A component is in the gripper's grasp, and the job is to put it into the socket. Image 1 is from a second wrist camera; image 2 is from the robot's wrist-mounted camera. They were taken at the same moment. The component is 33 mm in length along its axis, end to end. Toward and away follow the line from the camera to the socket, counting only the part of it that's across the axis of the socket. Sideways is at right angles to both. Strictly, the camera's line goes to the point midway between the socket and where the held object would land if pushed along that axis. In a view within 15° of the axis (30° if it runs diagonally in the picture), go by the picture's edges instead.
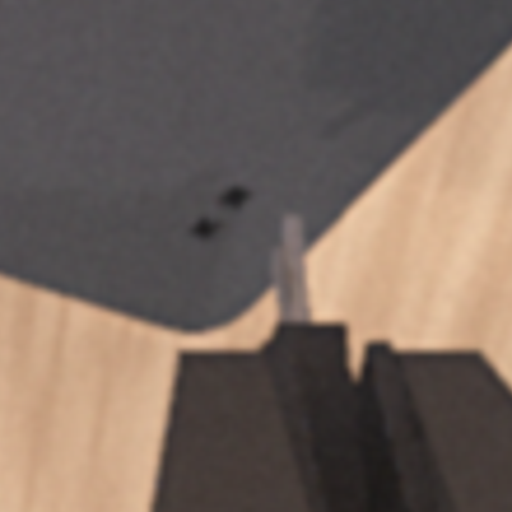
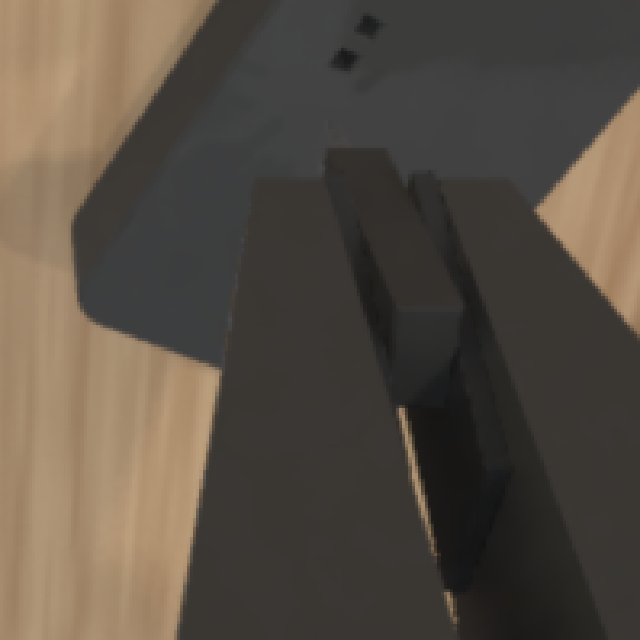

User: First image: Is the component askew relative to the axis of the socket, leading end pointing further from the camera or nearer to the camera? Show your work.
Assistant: If it were straight, the component would be seen about 49° from end-on
It's seen about 59° from end-on
Its back end leans 59 - 49 = 10° further from the camera, so its leading end points nearer to the camera
Answer: nearer
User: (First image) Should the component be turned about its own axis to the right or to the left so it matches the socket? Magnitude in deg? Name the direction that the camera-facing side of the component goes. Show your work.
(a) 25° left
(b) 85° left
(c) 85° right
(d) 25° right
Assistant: Across its leading end, its midline runs from x=277, y=236 to x=293, y=236
Matched to the socket, that would run from x=279, y=234 to x=292, y=237
So it's rolled about 25° to the left
Answer: d
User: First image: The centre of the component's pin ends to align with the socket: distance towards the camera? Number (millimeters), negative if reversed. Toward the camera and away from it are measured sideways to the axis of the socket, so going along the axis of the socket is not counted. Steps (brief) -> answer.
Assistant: The first image: leading end at x=285, y=236, socket at x=221, y=214
The second image: leading end at x=328, y=145, socket at x=356, y=44
Let g be the gap along the axis, d the offset away from the first image's camera, and s the offset to the right in the first image
s ≈ 3.9 mm
In the first image it looks 2.1 mm out along the axis: 0.75 g + 0.66 d - 0.01 s = 2.1
In the second image it looks 7.0 mm out along the axis: 0.57 g - 0.81 d - 0.11 s = 7.0
Solving: g = 6.7 mm, d = -4.4 mm
Answer: -4.4
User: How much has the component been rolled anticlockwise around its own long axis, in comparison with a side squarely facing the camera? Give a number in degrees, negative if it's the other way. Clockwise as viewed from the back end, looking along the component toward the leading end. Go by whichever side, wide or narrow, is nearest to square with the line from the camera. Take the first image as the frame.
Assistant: -14
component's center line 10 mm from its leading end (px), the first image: x=299, y=370
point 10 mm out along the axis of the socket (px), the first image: x=238, y=326
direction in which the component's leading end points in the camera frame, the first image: [0.00, -0.91, 0.42]
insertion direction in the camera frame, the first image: [0.00, -0.82, 0.58]
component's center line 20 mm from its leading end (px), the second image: x=381, y=266
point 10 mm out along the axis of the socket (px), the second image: x=379, y=115
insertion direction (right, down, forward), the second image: [0.00, -0.65, 0.76]
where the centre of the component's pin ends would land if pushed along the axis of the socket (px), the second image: x=315, y=98
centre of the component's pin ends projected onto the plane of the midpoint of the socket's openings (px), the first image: x=273, y=161
